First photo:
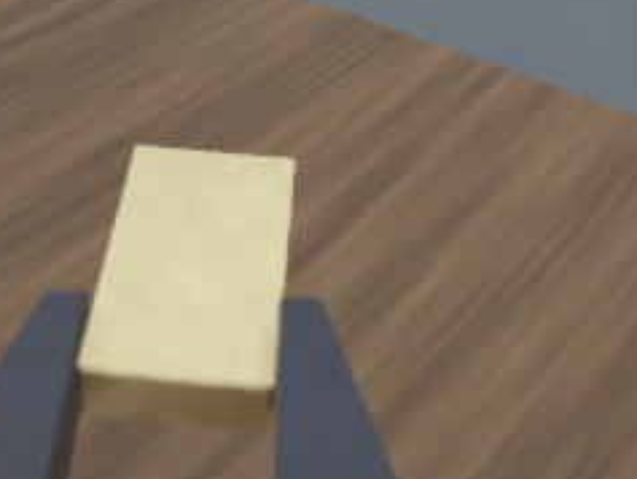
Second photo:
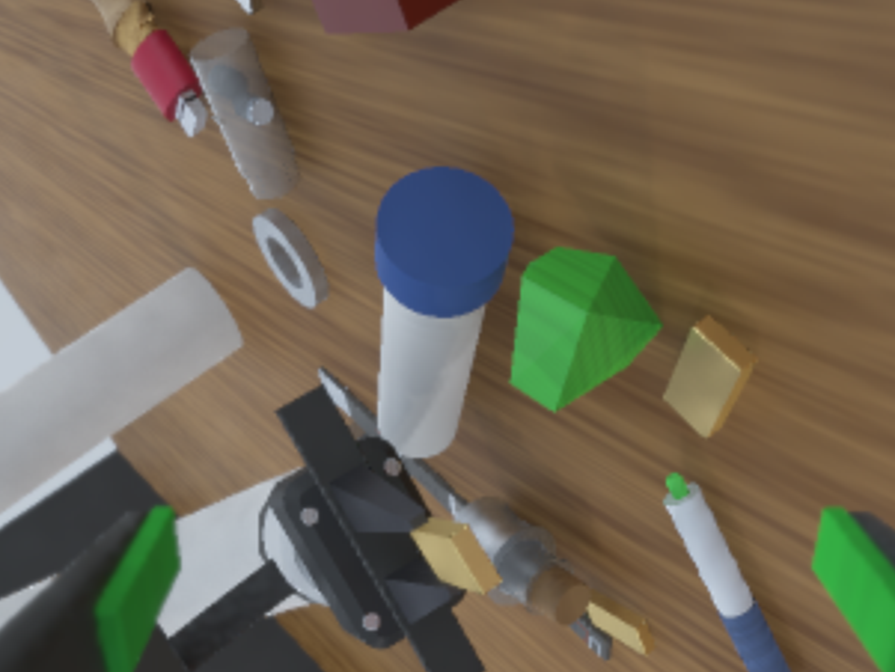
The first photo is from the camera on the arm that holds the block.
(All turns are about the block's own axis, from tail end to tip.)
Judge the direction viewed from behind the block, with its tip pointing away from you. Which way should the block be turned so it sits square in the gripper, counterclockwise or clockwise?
counterclockwise
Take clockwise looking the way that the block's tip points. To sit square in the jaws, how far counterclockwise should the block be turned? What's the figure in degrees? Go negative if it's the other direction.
+3.2
